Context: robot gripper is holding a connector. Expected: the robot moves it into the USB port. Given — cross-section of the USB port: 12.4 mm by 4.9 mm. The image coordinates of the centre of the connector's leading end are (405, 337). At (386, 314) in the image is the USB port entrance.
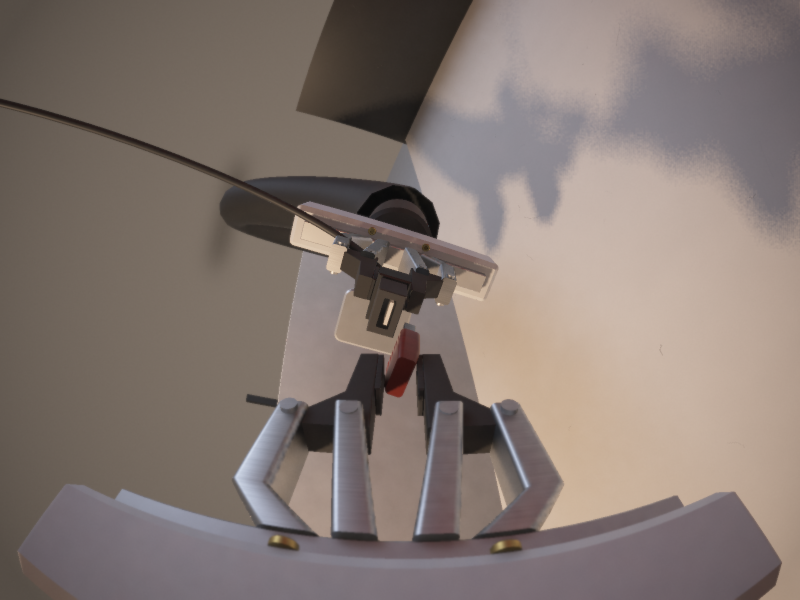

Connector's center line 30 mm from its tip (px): (400, 375)
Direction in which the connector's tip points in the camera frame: [0.06, -0.29, 0.96]
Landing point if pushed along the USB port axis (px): (405, 336)
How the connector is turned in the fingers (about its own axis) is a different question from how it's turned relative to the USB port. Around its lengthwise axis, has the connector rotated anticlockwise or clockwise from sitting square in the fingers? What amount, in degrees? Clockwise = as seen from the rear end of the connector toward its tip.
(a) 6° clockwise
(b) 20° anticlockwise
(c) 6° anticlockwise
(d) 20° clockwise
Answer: d
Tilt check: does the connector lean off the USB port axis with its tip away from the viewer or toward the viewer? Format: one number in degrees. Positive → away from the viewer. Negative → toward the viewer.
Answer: 5
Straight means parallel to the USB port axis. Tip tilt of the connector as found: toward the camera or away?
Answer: As found, the tip is tilted 5° away from the camera.
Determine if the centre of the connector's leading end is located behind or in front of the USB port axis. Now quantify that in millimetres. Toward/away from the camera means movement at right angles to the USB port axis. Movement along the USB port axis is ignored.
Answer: Behind, 8.8 mm
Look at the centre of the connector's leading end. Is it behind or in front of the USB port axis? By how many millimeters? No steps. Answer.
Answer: Behind, 8.8 mm
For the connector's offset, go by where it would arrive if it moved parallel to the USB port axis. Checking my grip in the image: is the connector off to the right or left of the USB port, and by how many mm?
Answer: Right, 7.7 mm
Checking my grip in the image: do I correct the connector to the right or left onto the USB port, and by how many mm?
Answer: Left, 7.7 mm
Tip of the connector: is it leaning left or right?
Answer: Right.
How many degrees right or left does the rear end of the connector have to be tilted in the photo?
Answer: 3° right.
